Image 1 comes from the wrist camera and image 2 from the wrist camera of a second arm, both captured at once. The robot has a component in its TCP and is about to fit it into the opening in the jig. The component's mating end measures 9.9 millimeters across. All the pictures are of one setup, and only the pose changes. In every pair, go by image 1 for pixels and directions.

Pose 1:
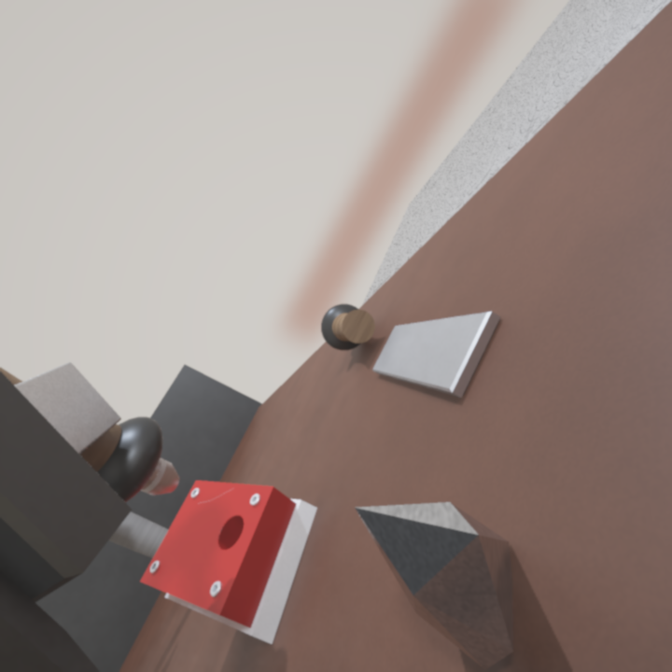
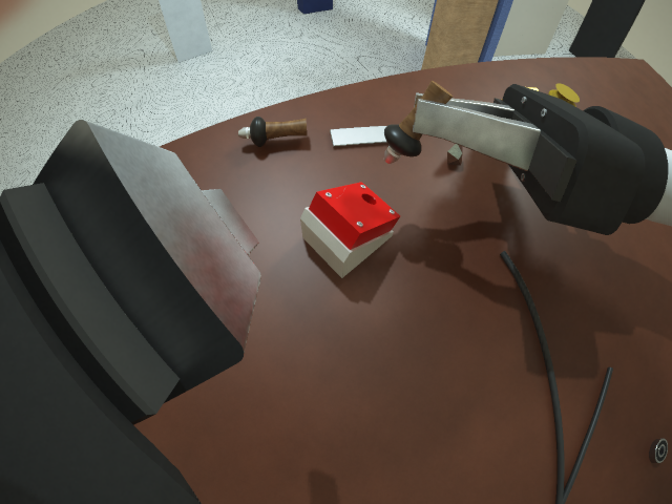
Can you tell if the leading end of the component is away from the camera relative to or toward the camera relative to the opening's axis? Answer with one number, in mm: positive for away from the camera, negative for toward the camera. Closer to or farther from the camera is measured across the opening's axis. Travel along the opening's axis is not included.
-0.4
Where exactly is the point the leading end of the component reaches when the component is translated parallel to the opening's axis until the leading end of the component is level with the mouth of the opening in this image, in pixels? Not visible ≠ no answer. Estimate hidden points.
[236, 523]

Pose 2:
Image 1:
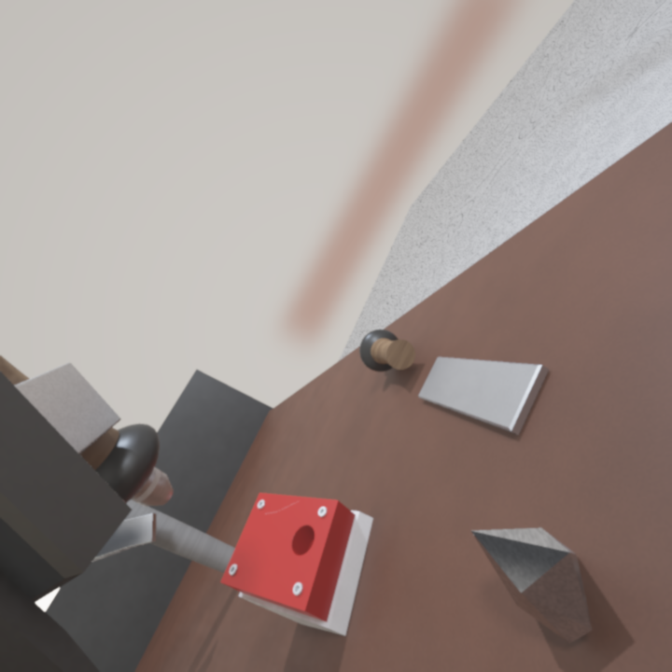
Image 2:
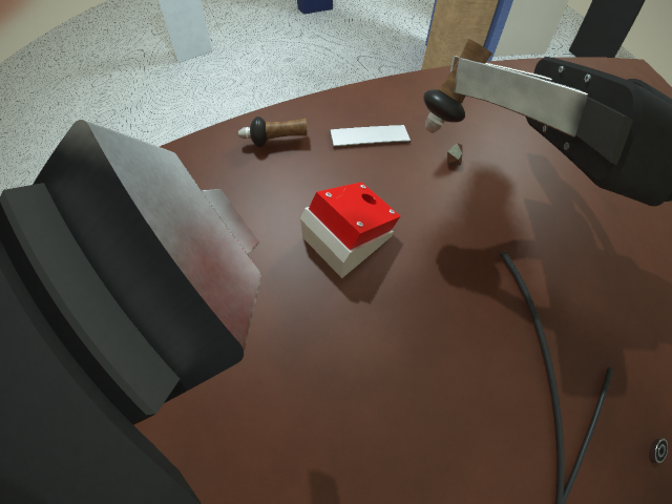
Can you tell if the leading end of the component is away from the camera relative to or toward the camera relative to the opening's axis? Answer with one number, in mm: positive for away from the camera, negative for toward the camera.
-1.4
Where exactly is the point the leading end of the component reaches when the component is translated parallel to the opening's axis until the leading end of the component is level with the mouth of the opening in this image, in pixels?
[290, 569]

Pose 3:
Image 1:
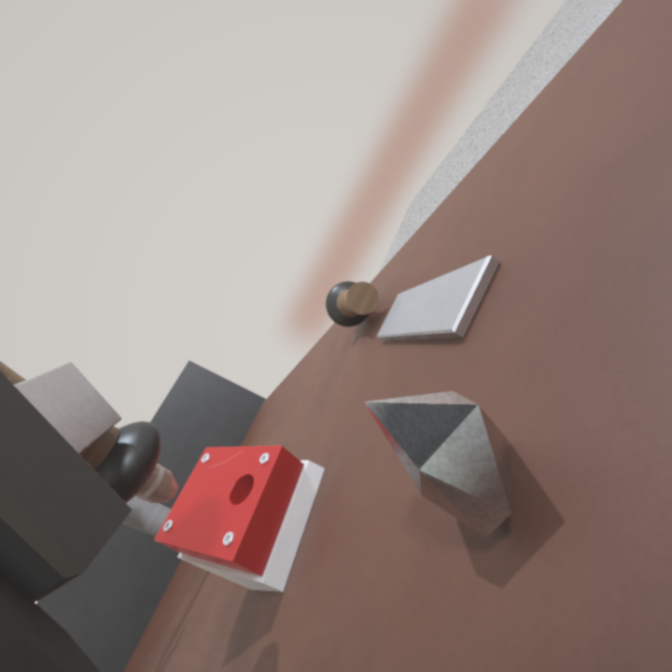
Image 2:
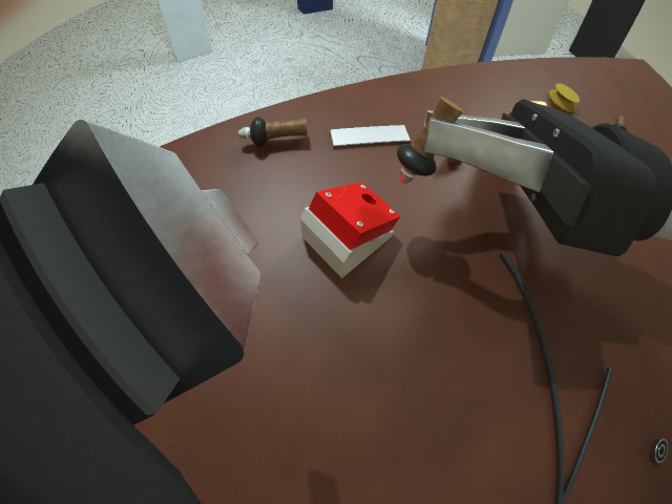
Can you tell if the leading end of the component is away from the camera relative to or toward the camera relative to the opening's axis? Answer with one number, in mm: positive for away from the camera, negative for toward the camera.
-5.1
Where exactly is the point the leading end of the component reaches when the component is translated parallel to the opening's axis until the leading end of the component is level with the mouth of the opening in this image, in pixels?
[228, 526]

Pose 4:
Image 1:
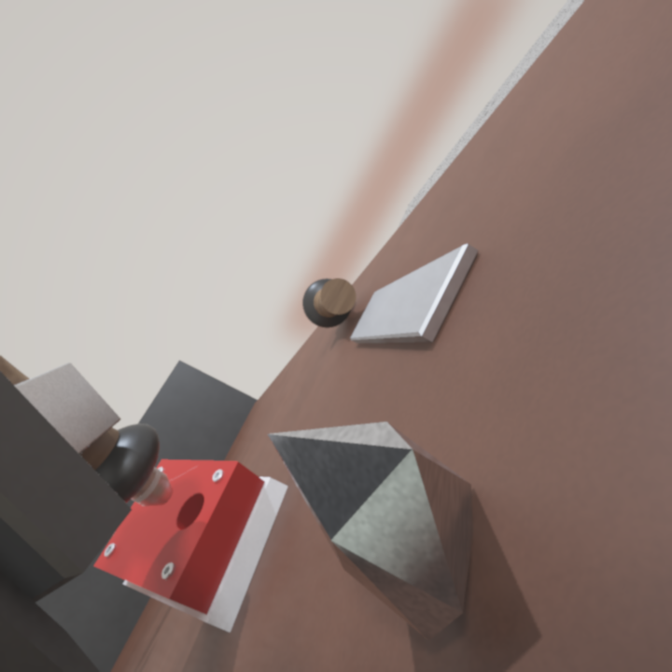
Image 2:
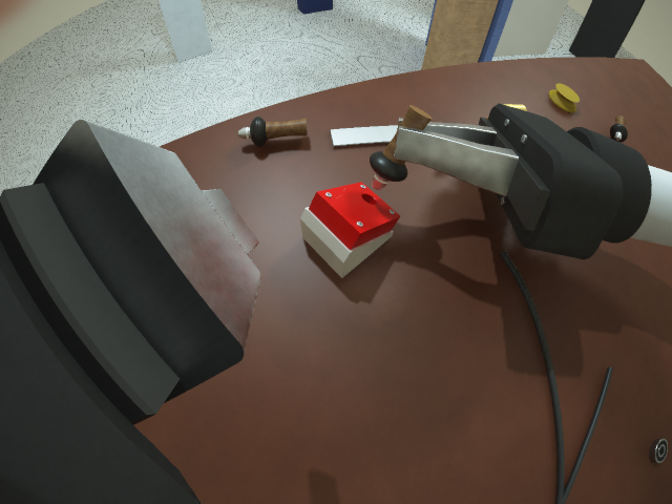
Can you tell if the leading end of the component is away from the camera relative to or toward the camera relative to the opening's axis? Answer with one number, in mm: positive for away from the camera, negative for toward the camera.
0.0
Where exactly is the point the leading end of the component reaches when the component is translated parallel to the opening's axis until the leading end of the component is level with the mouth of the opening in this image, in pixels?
[190, 510]

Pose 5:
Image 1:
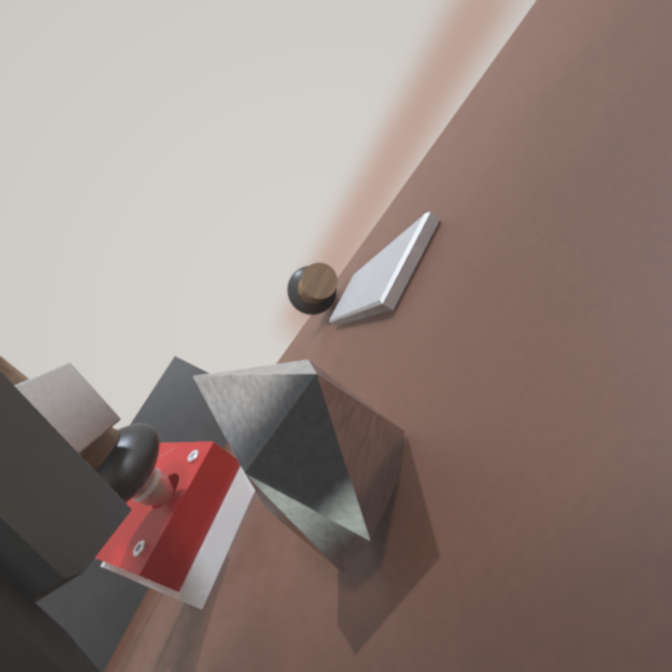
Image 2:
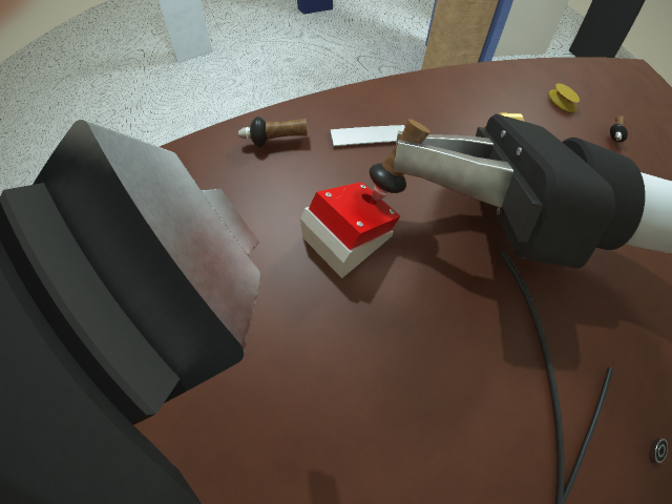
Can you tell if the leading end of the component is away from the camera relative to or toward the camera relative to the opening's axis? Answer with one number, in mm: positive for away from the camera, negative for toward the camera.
-4.9
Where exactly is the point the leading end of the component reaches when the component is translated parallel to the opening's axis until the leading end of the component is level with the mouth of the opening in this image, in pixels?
[169, 497]
